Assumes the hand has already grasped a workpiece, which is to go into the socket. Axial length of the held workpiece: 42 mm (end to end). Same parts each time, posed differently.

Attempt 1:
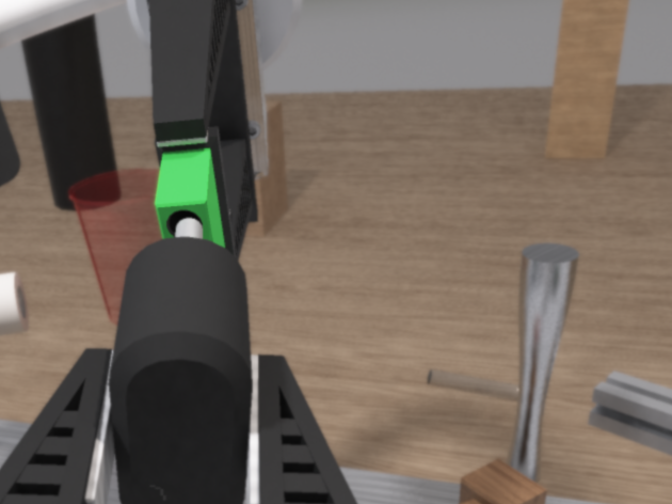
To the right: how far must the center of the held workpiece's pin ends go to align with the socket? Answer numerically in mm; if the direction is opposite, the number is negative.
+0.5

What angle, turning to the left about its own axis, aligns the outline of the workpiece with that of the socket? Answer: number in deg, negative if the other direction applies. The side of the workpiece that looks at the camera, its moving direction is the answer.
+9

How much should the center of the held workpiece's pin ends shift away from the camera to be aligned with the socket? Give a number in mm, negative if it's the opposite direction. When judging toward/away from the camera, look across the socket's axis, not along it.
+3.1

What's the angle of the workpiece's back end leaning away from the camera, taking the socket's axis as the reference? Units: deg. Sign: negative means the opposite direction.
-5
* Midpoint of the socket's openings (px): [193, 269]

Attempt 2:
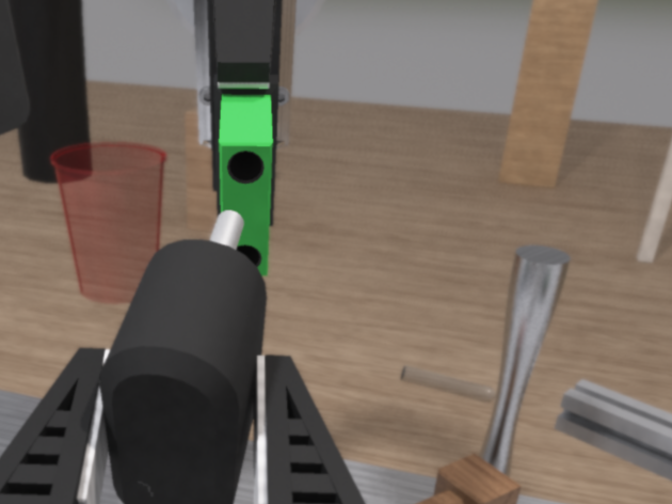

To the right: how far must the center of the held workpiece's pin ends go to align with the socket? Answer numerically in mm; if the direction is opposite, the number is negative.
+2.6

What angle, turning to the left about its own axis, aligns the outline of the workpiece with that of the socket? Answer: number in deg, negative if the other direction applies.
+2

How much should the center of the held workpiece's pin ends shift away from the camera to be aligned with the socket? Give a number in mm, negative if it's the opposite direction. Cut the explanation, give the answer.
-2.9

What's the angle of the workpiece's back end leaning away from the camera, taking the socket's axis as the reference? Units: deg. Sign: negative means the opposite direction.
0
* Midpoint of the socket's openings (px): [245, 215]

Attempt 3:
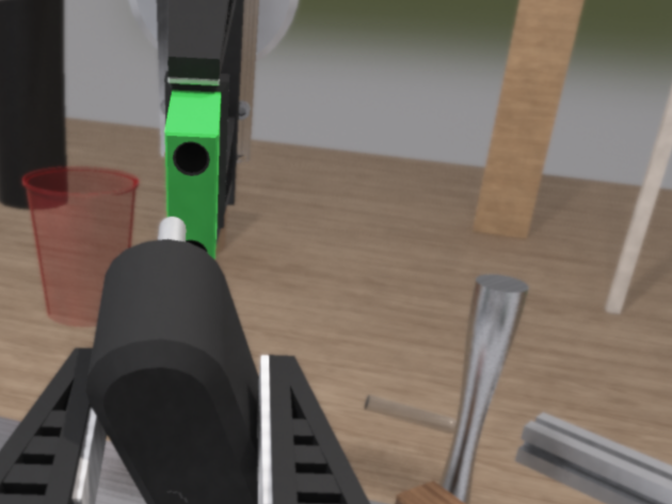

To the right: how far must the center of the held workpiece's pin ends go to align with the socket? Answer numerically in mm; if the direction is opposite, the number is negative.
-0.9

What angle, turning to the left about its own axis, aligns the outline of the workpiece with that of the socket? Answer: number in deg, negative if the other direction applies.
-17

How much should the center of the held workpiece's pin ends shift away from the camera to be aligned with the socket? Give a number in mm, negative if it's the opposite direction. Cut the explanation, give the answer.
-6.1
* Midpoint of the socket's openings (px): [191, 208]

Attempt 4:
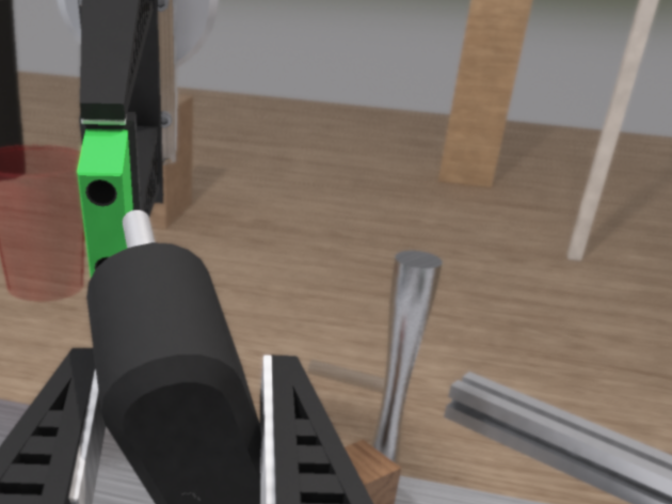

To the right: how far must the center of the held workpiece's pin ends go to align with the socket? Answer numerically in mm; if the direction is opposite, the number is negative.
-9.6

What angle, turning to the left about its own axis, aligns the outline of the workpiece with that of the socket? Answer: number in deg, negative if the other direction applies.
-16

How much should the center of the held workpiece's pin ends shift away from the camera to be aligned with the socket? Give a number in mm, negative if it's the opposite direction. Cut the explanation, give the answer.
+16.8
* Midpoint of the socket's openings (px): [105, 232]

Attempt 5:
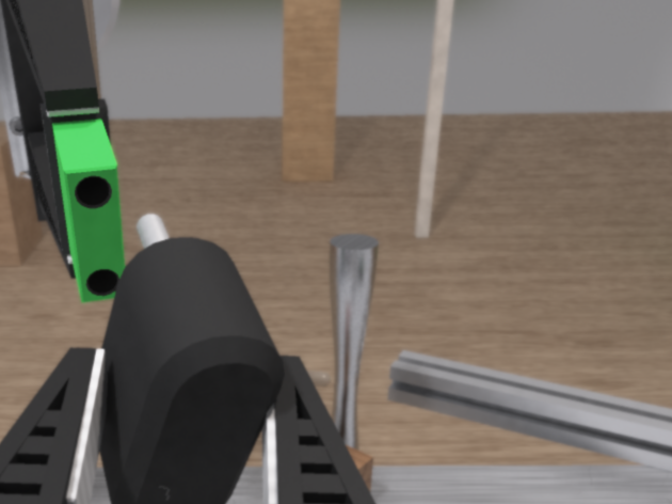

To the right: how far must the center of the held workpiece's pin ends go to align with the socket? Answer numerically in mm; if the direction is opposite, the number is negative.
-4.7

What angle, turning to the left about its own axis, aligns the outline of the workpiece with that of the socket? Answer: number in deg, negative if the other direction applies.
+16

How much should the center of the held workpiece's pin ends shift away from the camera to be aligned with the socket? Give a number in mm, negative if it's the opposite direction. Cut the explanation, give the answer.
-1.0

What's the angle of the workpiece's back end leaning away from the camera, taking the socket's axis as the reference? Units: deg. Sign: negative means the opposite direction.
0
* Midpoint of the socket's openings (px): [98, 239]

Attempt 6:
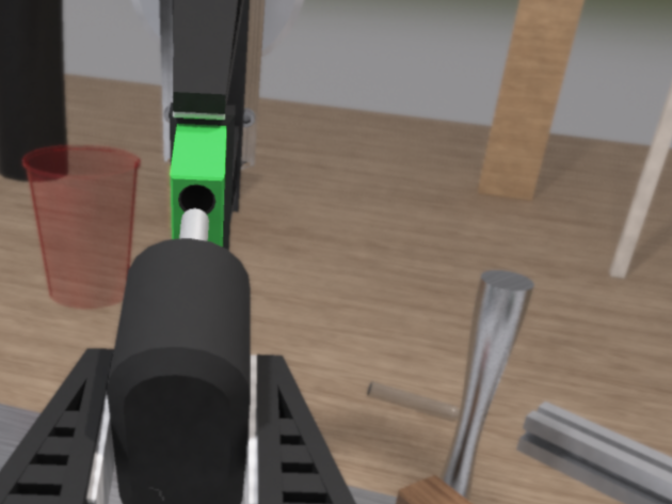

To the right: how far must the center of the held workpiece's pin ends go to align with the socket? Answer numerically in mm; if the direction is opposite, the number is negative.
0.0

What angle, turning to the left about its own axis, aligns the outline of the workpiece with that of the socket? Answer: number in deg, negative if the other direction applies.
0

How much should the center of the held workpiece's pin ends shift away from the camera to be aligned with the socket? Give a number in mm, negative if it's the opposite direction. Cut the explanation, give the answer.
0.0

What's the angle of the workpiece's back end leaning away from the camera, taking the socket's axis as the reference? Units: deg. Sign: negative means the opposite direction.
0
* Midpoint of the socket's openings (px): [196, 247]

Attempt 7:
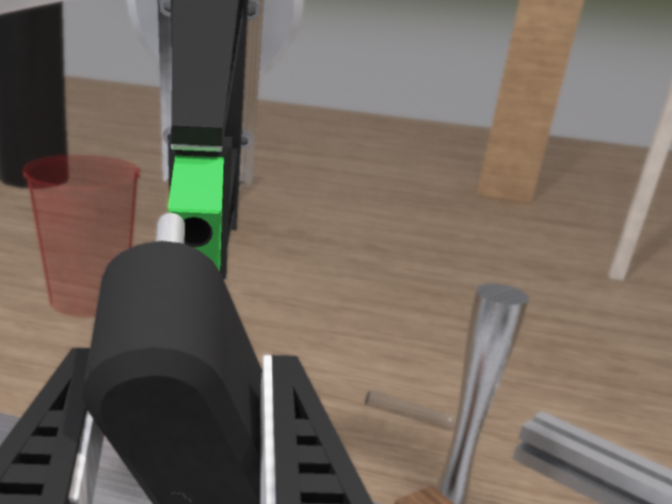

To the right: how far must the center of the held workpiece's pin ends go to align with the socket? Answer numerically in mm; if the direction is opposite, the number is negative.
+0.6

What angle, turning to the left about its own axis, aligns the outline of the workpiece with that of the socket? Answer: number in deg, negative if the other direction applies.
-20

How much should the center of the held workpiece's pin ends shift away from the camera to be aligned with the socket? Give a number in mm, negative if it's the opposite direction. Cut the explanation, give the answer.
+5.3

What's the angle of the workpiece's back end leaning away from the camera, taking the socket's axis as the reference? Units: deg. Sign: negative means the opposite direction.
-1
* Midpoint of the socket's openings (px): [194, 276]

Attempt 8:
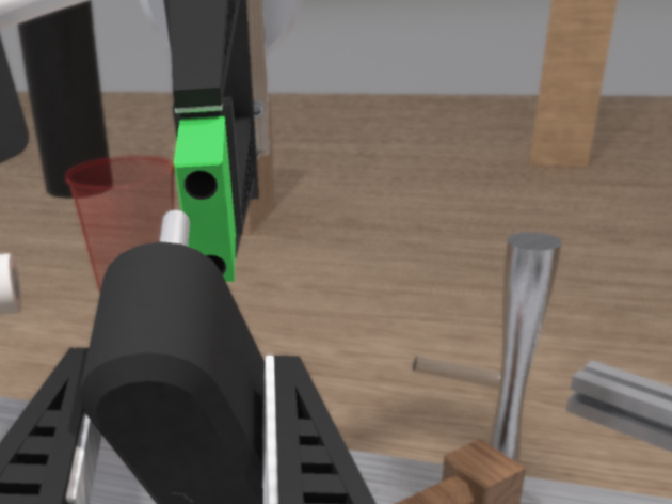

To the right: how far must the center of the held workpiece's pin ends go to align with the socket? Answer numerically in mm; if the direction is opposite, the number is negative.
+0.9

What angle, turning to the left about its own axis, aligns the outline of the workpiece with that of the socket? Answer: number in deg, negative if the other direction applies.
-16

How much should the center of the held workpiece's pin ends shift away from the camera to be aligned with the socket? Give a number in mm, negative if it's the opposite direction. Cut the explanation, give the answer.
+6.1

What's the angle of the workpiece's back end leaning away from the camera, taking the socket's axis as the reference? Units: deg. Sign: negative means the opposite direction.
+1
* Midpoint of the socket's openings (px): [206, 228]
